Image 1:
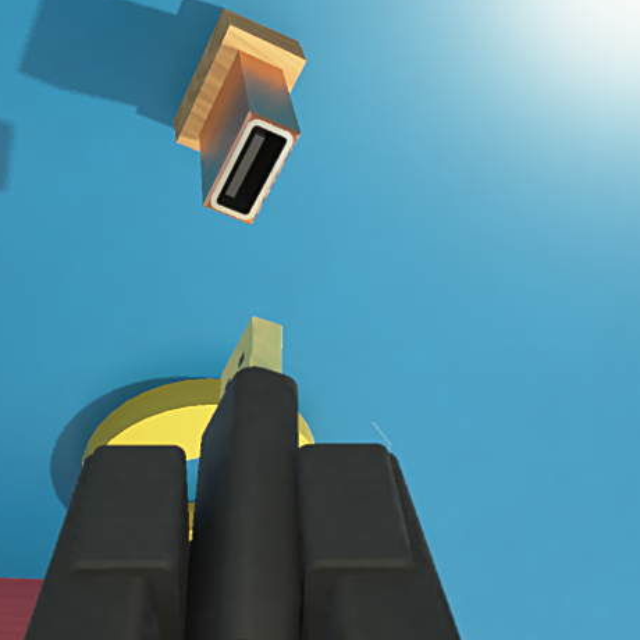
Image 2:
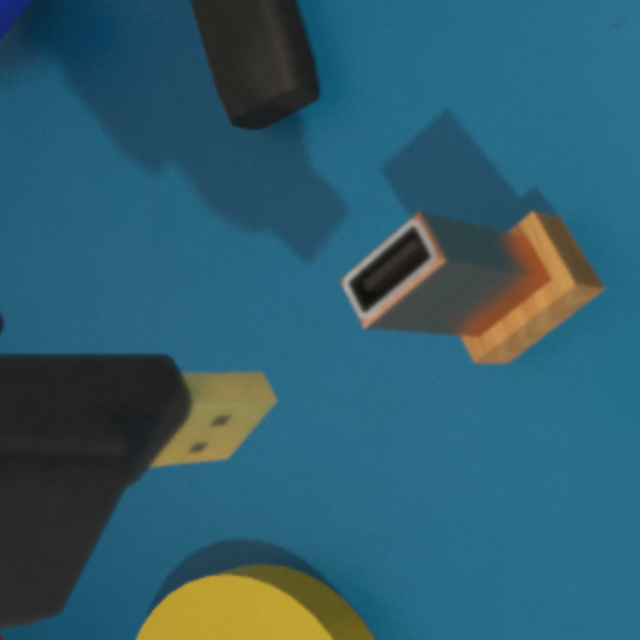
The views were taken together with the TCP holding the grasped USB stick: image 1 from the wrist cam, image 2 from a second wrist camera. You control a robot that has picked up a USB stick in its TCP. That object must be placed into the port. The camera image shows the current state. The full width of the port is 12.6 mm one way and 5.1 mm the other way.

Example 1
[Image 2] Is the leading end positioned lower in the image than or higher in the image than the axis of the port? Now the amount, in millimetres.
Lower, 19 mm
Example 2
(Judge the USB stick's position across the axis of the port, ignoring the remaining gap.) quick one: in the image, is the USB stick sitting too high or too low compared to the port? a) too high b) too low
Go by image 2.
b
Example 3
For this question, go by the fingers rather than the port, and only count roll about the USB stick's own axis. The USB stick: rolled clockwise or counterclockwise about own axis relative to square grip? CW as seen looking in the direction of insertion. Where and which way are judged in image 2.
Clockwise
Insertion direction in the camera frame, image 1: [-0.05, -0.58, 0.81]
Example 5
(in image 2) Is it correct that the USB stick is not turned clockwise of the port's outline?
Yes
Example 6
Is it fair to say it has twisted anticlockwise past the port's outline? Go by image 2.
Yes
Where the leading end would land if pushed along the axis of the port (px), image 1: (246, 304)
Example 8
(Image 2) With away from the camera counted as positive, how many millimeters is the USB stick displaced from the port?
11 mm
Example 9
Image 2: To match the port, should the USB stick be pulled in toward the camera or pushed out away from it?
Pulled in
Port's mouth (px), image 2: (389, 270)
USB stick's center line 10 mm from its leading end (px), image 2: (166, 420)
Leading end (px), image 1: (251, 349)
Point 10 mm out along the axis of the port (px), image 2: (332, 261)
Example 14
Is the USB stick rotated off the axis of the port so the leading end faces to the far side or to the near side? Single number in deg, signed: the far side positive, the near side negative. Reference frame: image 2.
-8
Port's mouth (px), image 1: (250, 171)
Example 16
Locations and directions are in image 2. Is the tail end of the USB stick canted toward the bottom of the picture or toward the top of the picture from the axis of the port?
Down
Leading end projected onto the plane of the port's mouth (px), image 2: (314, 413)
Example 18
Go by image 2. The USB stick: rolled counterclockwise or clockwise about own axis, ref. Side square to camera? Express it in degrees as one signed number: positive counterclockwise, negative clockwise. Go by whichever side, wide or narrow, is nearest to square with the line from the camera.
34
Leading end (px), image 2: (245, 415)
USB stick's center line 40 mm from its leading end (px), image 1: (239, 603)
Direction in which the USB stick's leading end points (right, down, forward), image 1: [0.04, -0.65, 0.76]
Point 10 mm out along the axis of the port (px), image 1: (256, 205)
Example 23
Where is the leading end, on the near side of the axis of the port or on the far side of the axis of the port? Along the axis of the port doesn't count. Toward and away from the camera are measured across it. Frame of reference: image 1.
Far side
